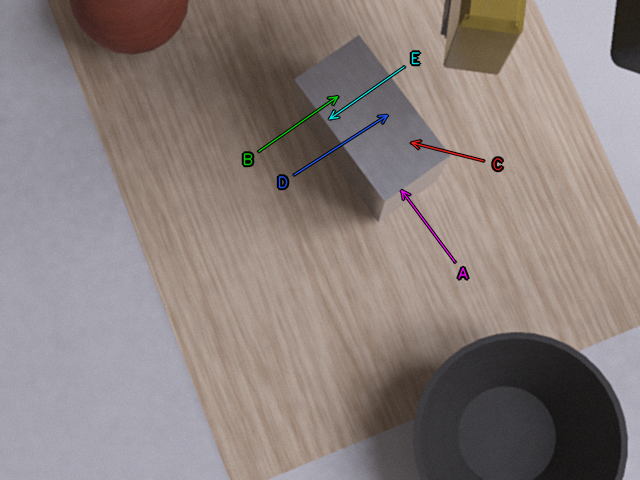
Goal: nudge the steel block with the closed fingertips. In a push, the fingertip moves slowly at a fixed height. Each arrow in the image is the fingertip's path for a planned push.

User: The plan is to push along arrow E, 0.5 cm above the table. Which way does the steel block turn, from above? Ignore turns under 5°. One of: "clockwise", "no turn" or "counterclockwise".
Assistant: counterclockwise
